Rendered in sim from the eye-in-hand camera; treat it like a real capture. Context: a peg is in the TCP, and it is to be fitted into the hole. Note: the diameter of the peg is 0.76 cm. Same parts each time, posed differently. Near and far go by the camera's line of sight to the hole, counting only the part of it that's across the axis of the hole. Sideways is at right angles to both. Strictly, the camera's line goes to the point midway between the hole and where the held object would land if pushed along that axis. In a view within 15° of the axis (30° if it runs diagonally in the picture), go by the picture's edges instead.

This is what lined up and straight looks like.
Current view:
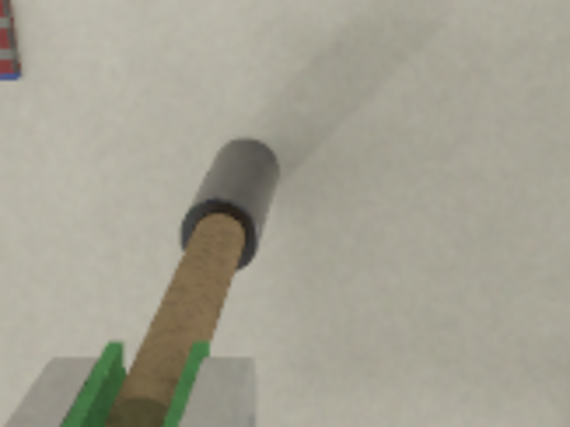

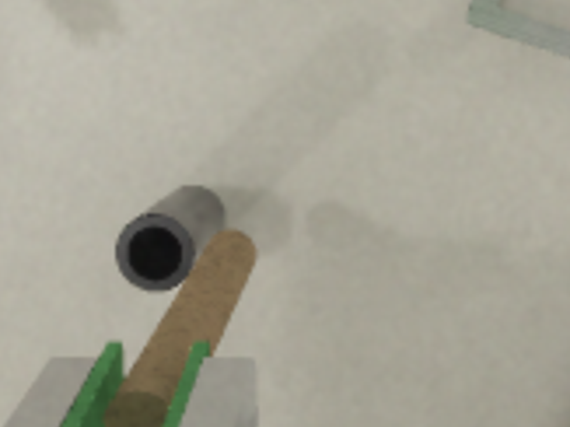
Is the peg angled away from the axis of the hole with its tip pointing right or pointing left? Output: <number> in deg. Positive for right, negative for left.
2

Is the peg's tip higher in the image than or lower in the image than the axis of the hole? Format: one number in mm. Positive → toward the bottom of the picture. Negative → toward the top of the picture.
0

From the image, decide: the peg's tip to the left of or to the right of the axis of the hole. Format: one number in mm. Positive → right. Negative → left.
12

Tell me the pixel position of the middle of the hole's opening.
x=154, y=253

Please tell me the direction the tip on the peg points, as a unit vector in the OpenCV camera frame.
[0.03, -0.25, 0.97]

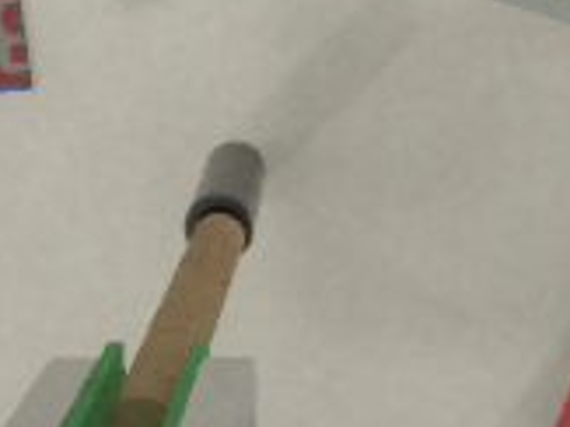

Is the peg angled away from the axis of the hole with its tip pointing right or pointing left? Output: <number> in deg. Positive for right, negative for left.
2

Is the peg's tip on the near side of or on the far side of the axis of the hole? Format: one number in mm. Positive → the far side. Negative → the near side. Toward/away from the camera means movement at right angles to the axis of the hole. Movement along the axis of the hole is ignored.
-7

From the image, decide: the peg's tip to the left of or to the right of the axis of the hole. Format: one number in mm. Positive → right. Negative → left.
0

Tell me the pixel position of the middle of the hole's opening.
x=219, y=228

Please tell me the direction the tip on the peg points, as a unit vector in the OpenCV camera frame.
[0.00, -0.29, 0.96]

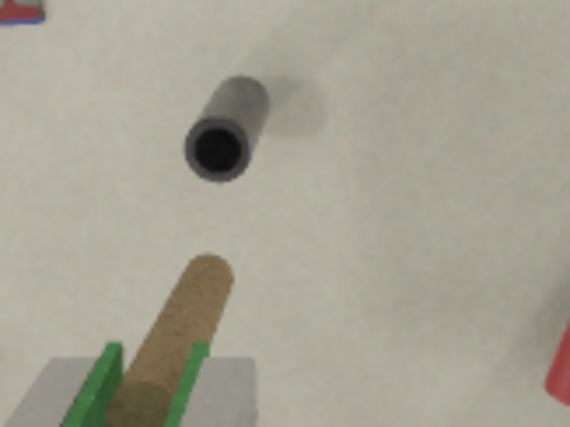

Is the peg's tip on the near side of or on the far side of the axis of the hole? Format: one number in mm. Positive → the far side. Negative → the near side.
9

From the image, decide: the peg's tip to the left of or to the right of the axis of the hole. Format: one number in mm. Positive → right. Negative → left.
7

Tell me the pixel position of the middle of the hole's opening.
x=217, y=150

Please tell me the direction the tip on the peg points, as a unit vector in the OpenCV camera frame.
[-0.03, -0.18, 0.98]

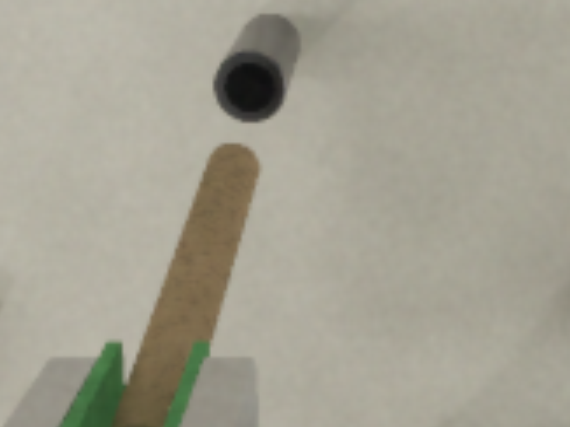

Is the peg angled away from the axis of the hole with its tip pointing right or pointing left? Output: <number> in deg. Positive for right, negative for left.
3

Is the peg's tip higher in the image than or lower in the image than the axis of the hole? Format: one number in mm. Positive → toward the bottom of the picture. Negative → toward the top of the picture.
6

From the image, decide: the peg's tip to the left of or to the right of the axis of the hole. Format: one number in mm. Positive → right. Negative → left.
0

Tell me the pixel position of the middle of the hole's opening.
x=249, y=87

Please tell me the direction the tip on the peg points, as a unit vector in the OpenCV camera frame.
[0.05, -0.49, 0.87]

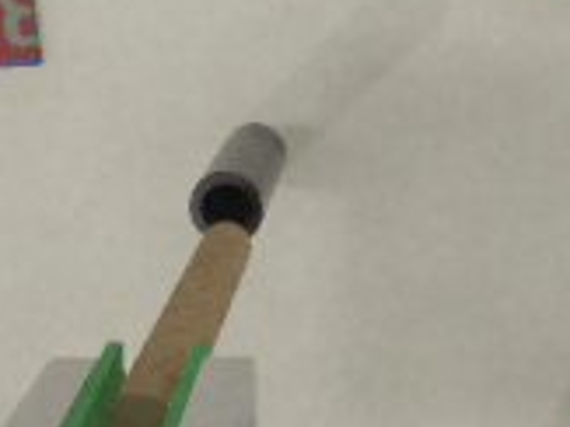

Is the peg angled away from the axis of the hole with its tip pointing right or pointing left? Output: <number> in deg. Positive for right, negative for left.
0

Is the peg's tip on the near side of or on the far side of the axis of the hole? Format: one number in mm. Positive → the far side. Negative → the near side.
2

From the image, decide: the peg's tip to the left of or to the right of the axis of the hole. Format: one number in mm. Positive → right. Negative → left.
3

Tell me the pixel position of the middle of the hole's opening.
x=226, y=208

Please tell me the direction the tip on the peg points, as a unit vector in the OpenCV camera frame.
[0.02, -0.27, 0.96]

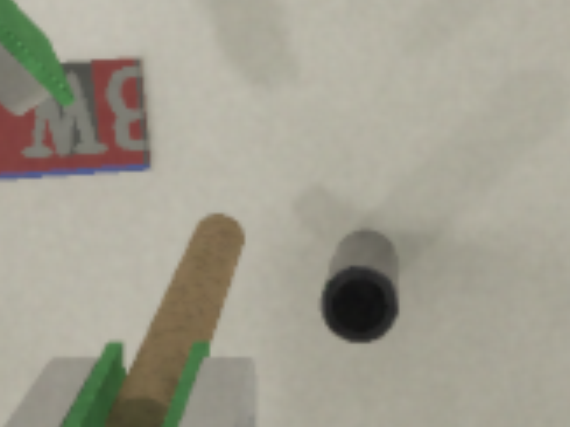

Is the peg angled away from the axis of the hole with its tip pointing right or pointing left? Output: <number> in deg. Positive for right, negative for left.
-1

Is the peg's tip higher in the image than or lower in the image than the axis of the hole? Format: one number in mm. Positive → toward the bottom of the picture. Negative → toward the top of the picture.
-10

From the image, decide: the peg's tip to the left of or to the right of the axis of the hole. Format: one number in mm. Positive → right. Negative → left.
-21

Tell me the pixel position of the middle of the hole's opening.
x=359, y=305

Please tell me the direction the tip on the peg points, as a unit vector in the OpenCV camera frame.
[0.00, -0.29, 0.96]

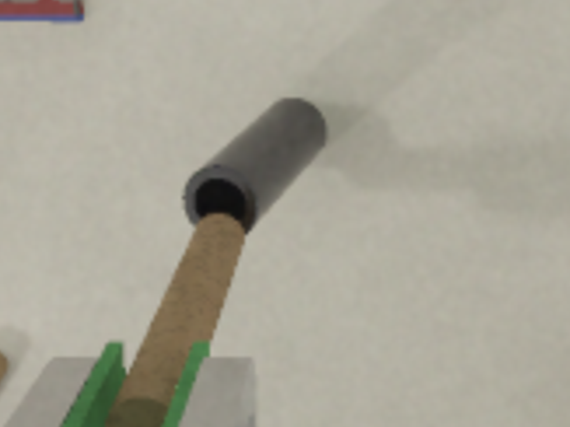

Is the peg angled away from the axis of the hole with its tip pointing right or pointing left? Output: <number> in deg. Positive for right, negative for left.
-12

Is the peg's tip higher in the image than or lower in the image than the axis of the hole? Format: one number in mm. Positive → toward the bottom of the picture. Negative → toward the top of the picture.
5

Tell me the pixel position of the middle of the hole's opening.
x=220, y=204

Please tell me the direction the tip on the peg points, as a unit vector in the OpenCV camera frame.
[0.00, -0.29, 0.96]
